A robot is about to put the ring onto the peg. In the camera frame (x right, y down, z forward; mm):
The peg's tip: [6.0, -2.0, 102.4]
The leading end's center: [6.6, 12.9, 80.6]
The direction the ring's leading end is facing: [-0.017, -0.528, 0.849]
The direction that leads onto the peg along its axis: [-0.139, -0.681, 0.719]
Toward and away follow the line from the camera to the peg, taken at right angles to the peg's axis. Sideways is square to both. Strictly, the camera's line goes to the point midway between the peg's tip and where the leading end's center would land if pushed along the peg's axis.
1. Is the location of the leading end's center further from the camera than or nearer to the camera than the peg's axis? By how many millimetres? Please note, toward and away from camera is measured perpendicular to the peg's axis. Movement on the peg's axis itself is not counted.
Nearer, 4.7 mm

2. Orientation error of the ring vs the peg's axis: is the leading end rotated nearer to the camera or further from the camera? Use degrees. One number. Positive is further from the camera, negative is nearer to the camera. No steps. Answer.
12.8

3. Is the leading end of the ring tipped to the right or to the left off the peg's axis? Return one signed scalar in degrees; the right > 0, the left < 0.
4.2

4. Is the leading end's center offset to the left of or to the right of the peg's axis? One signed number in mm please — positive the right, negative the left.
-2.0
